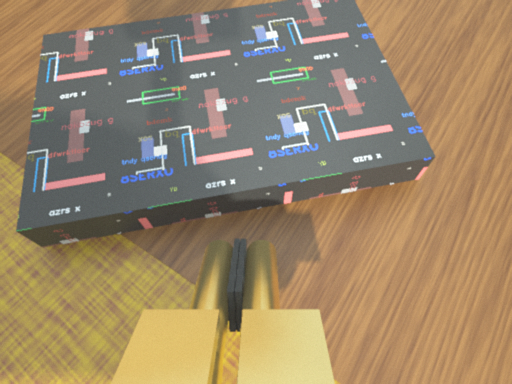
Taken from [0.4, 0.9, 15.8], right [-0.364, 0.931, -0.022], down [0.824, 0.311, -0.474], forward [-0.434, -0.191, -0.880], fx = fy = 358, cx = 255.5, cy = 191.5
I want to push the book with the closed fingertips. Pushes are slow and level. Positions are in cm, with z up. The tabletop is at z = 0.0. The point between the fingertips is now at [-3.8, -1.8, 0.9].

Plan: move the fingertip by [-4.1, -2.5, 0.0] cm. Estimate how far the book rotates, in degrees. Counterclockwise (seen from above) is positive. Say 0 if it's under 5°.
0
